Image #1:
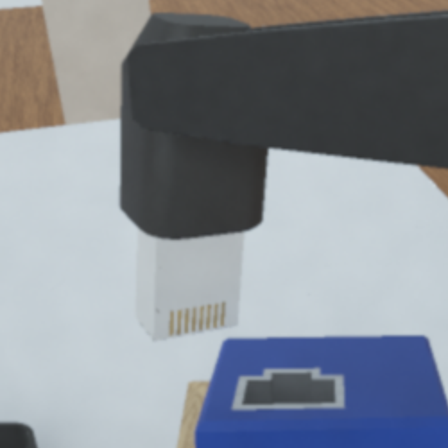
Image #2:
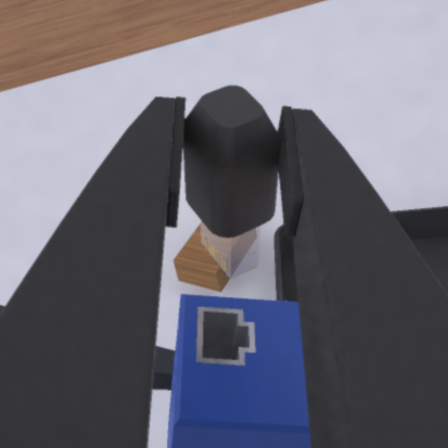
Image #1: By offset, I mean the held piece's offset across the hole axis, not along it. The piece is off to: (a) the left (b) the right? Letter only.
a
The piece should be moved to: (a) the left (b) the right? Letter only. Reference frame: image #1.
b
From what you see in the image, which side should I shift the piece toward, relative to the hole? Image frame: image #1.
The right
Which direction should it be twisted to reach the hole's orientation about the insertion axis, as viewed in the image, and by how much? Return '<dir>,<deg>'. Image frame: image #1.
clockwise,31.9
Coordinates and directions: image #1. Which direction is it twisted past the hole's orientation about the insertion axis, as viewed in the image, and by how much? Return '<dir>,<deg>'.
counterclockwise,31.9
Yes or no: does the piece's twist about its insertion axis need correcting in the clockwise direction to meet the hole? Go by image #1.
Yes
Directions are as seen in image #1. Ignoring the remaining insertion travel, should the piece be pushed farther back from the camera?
No.
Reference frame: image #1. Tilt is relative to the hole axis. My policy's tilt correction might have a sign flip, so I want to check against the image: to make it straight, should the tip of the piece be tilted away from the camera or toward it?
The tip should be tilted toward the camera.
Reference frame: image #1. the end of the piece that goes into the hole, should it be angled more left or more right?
right
